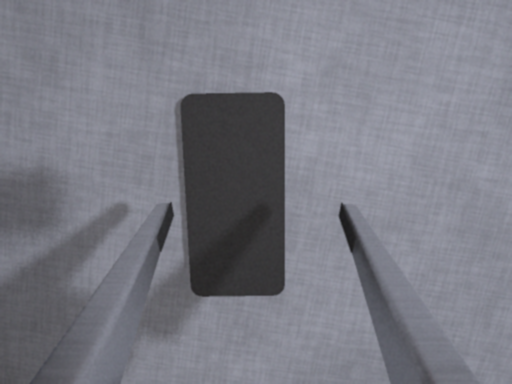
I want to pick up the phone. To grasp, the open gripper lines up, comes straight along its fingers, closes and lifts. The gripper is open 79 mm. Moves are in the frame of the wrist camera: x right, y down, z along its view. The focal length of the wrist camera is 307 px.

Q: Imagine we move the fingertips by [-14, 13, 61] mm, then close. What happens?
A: It's held firmly, and lifts cleanly.

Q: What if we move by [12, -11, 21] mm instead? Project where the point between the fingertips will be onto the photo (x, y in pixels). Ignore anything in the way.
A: [277, 186]

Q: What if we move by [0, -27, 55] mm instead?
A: [256, 162]

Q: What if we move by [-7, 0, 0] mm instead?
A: [242, 209]

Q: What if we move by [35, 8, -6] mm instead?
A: [332, 227]
